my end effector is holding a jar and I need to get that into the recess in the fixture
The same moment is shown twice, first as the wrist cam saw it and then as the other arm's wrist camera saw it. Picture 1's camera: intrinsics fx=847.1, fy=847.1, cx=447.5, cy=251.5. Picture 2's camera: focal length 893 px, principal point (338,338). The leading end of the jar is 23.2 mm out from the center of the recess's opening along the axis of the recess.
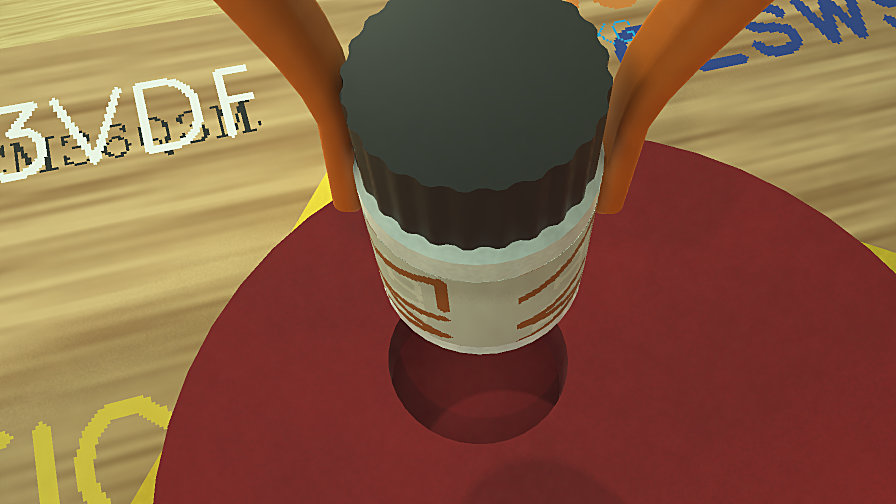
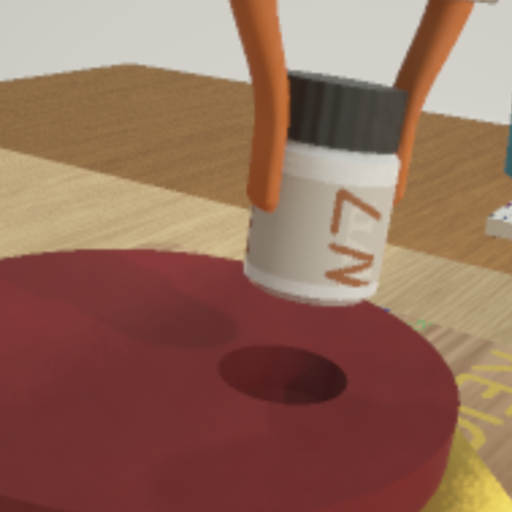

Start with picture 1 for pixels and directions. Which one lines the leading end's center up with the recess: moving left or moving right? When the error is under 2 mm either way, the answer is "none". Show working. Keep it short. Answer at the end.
Leading end at (481,265), recess at (478,356)
Gap along the axis ≈ 23.2 mm
Pushed straight in, it lands at (476,332)
Its miss has a component of 4.0 px left
Scale that way ≈ 5.89 px/mm
Offset = 4.0 / 5.89 = 0.7 mm
Answer: none
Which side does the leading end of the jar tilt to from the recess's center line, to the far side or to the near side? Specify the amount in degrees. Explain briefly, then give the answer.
If it were straight, the jar would be seen about 30° from end-on
It's seen about 26° from end-on
Its tail end leans 30 - 26 = 4° to the near side, so its leading end points to the far side
Answer: 4 deg to the far side
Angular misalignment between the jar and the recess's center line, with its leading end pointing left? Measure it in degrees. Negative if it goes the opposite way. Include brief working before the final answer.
Leading end at (481,265)
30 mm back along its center line: (477,151)
If it were straight, that would be at (491,139)
The difference has a component of 13.1 px left
At about 8.59 px/mm, that's 13.1 / 8.59 = 1.5 mm
Its tail end leans asin(1.5 / 30) = 3° that way, so its leading end points right
Answer: -3
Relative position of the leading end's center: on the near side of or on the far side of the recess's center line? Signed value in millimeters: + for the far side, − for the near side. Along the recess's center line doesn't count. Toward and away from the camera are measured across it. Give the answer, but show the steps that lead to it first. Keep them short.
Picture 1: leading end at (481,265), recess at (478,356)
Picture 2: leading end at (308,286), recess at (283,372)
Let g be the gap along the axis, d the offset away from picture 1's camera, and s the offset to the right in picture 1
s ≈ -0.7 mm
In picture 1 it looks 13.3 mm out along the axis: 0.4 g + 0.92 d + 0.01 s = 13.3
In picture 2 it looks 19.3 mm out along the axis: 0.9 g - 0.37 d - 0.23 s = 19.3
Solving: g = 23.1 mm, d = 4.4 mm
Answer: 4.4
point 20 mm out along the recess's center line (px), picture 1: (482,302)
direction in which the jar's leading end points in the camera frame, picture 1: [0.05, 0.46, 0.89]
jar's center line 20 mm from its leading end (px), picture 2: (323,196)
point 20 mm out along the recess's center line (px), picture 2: (294,293)
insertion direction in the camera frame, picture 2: [-0.15, 0.90, 0.40]
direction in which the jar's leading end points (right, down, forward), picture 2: [-0.16, 0.93, 0.32]
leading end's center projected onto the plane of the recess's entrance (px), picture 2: (294,381)
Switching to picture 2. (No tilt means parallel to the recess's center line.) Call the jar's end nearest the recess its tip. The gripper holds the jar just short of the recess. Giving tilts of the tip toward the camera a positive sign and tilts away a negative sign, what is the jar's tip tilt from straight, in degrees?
+5°
